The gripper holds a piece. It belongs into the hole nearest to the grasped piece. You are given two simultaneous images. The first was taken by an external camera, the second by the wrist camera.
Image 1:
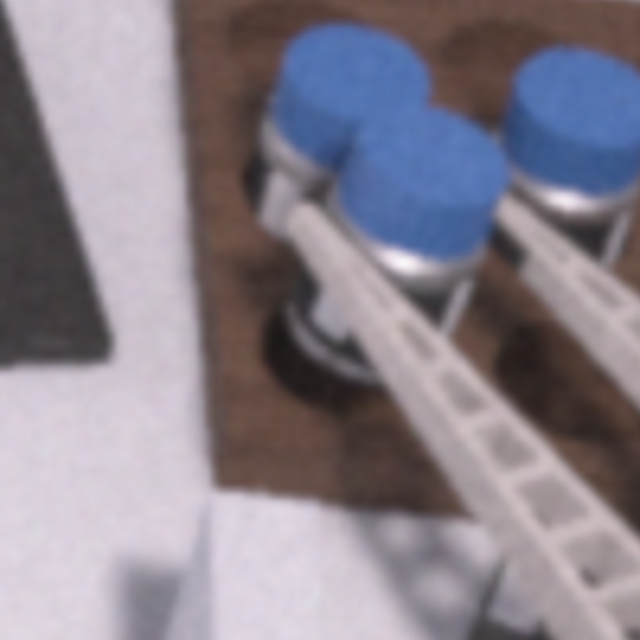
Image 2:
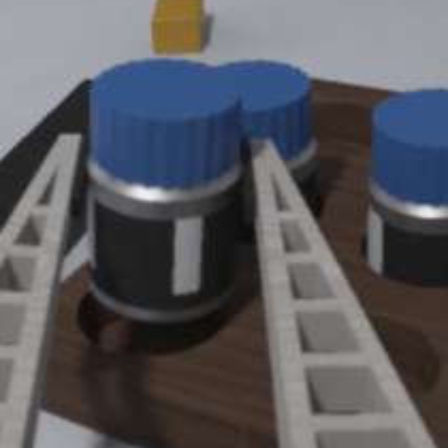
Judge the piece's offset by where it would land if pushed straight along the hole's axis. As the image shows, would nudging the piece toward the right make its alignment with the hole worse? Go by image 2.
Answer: Yes
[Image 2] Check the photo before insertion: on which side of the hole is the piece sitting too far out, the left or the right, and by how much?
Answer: The right, 2 mm
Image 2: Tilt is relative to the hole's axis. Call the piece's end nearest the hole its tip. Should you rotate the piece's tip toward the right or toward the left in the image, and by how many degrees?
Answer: Toward the right, 6°
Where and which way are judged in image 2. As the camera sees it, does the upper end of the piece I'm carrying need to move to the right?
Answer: No
